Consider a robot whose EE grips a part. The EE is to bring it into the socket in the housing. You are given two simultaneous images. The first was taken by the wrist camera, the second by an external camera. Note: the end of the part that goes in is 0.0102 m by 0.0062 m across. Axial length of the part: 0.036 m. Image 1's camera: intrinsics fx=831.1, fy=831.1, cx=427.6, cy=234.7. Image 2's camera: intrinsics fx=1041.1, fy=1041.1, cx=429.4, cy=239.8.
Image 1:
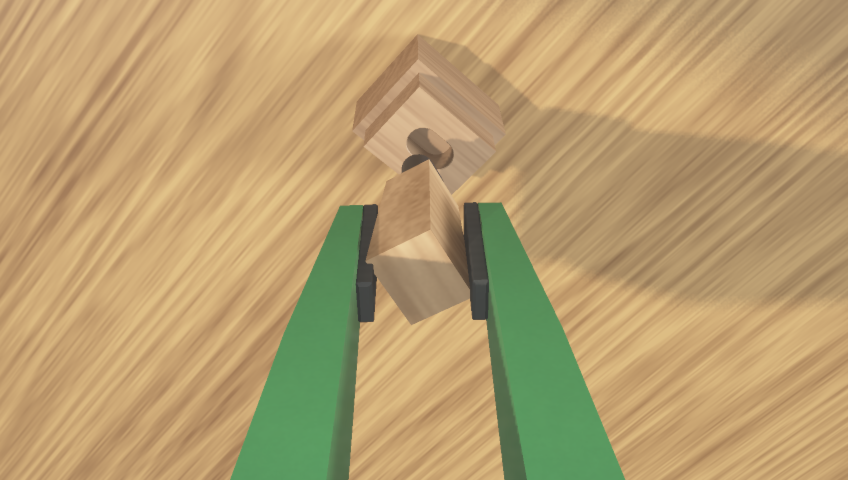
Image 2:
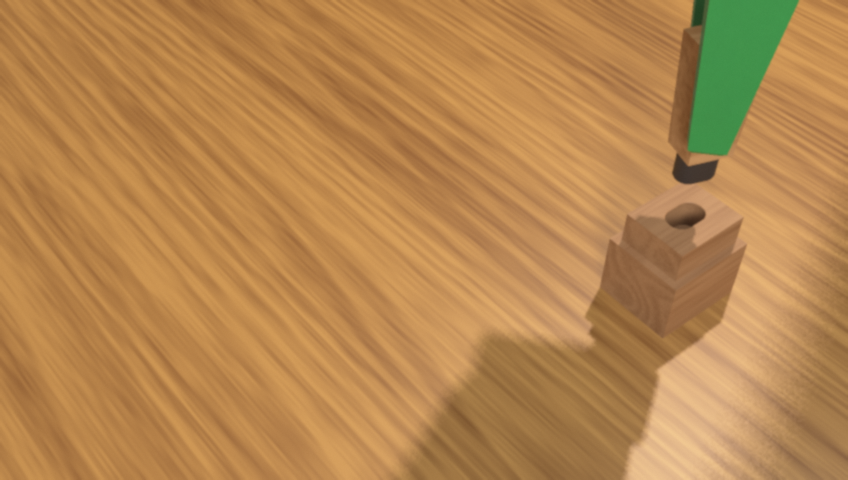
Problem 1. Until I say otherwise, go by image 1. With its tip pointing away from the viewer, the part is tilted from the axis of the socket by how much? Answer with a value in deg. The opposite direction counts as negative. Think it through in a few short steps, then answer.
Tip at [423, 175]
30 mm back along its center line: [421, 258]
If it were straight, that would be at [425, 257]
The difference has a component of 0.4 px away from the viewer
At about 5.2 px/mm, that's 0.4 / 5.2 = 0.1 mm
Its back end leans asin(0.1 / 30) = 0° that way
=> 0

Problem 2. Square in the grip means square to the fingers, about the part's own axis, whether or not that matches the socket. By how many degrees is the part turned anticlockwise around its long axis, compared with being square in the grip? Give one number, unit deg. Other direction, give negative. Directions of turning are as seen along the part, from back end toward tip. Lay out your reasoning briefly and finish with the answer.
Across its tip, its midline runs from [409, 182] to [436, 169]
Square in the fingers, that would run from [407, 175] to [438, 175]
So it's rolled about 29° anticlockwise
=> 29

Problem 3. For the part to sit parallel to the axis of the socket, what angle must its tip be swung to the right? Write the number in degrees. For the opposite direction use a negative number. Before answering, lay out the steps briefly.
Tip at [423, 175]
30 mm back along its center line: [421, 258]
If it were straight, that would be at [425, 257]
The difference has a component of 4.4 px to the left
At about 6.14 px/mm, that's 4.4 / 6.14 = 0.7 mm
Its back end leans asin(0.7 / 30) = 1° that way, so its tip points to the right
=> -1

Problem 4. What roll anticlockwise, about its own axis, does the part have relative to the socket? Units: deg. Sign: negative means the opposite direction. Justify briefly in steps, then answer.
Across its tip, its midline runs from [409, 182] to [436, 169]
Matched to the socket, that would run from [412, 185] to [433, 165]
So it's rolled about 19° clockwise
=> -19

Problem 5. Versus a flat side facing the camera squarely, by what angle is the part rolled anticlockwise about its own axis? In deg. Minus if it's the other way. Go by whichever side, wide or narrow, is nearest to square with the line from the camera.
31

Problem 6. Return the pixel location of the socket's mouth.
[430, 149]

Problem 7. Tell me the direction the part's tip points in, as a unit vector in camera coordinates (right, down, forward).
[0.01, -0.51, 0.86]

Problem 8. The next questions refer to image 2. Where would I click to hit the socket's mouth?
[685, 215]

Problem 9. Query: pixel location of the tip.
[693, 174]

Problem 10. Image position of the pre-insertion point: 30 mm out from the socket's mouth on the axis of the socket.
[713, 113]

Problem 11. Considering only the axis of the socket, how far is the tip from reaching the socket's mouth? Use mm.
11.3 mm

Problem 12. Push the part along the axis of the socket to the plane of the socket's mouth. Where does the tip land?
[683, 210]

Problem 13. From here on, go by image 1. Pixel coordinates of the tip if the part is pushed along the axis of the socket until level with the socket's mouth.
[422, 151]
